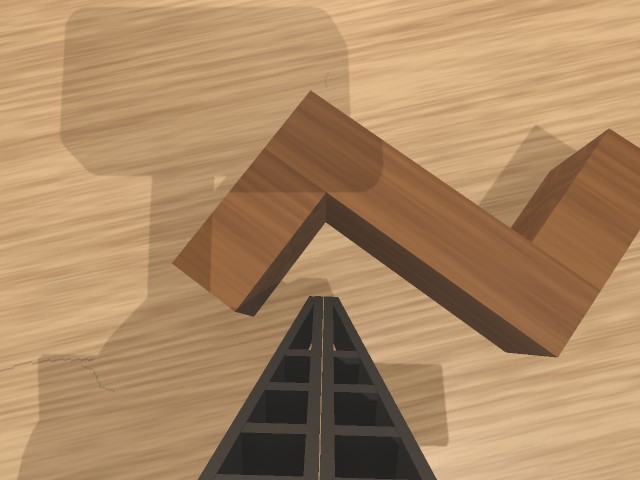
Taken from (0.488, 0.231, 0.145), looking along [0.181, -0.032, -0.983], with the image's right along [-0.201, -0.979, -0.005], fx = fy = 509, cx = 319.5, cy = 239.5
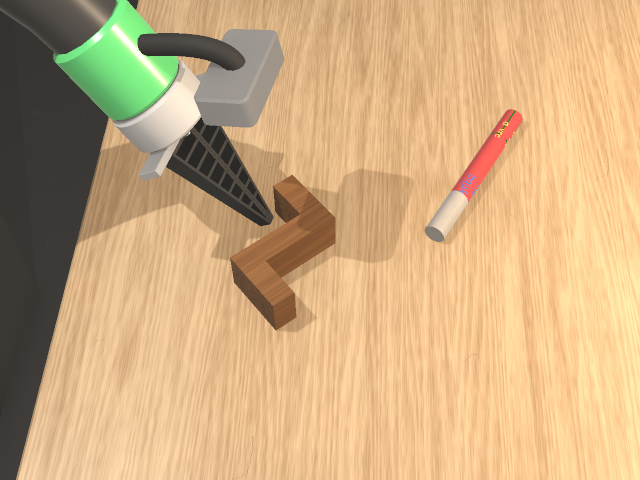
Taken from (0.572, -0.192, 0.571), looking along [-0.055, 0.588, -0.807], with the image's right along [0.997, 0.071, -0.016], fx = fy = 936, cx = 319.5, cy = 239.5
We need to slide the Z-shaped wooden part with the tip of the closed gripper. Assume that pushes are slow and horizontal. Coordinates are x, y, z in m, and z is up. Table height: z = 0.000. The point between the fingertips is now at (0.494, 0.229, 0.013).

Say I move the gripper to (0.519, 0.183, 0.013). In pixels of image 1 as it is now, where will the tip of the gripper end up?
(471, 186)

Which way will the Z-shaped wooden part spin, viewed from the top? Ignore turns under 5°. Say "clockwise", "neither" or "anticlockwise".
neither
